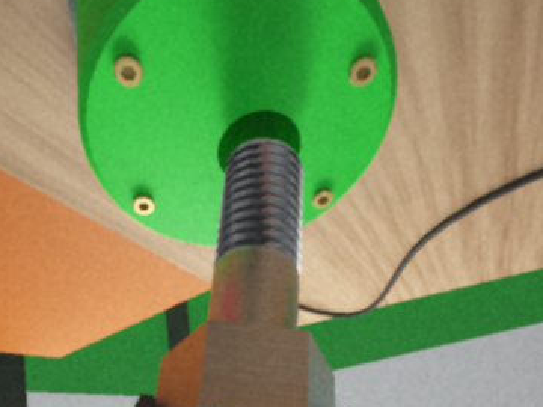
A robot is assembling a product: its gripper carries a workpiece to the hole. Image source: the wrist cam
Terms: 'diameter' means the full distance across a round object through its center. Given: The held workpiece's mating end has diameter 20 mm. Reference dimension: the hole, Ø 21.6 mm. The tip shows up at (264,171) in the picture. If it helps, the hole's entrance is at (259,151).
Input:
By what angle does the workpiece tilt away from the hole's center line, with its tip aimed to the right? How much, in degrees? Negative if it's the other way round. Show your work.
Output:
Tip at (264,171)
50 mm back along its center line: (251,341)
If it were straight, that would be at (299,343)
The difference has a component of 46.2 px to the left
At about 4.73 px/mm, that's 46.2 / 4.73 = 9.8 mm
Its back end leans asin(9.8 / 50) = 11° that way, so its tip points to the right
Final answer: 11
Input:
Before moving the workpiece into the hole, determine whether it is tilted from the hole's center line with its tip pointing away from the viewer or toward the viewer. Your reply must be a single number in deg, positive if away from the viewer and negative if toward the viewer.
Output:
4
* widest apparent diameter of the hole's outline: 87 px
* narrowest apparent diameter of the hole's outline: 72 px
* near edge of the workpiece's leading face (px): (257,138)
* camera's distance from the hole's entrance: 14.1 cm
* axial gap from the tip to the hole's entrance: 6.2 mm
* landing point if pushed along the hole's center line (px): (260,153)
